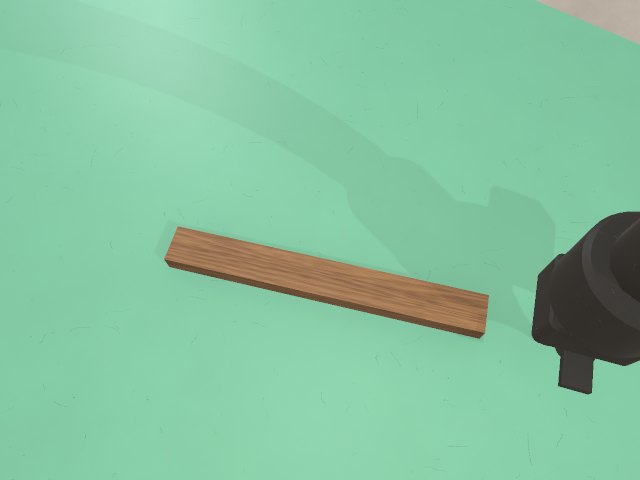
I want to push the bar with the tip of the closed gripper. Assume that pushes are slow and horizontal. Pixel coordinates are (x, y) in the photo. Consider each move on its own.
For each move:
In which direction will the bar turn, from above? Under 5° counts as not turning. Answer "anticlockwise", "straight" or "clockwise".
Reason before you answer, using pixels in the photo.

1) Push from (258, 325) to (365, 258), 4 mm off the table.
Center of mass: (323, 280)
Looking along the push, its line passes 2 mm right of the center of mass.
That leaves almost no lever to turn it.
Answer: straight

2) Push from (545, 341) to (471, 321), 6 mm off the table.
Center of mass: (323, 280)
The line of the push goes through the center of mass.
That leaves almost no lever to turn it.
Answer: straight

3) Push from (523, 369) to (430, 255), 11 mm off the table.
Center of mass: (323, 280)
Looking along the push, its line passes 80 mm right of the center of mass.
Pushing on the right turns it counterclockwise.
Answer: anticlockwise

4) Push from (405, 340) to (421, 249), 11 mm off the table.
Center of mass: (323, 280)
Looking along the push, its line passes 68 mm right of the center of mass.
Pushing on the right turns it counterclockwise.
Answer: anticlockwise

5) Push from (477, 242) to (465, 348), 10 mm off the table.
Center of mass: (323, 280)
Looking along the push, its line passes 110 mm left of the center of mass.
Pushing on the left turns it clockwise.
Answer: clockwise
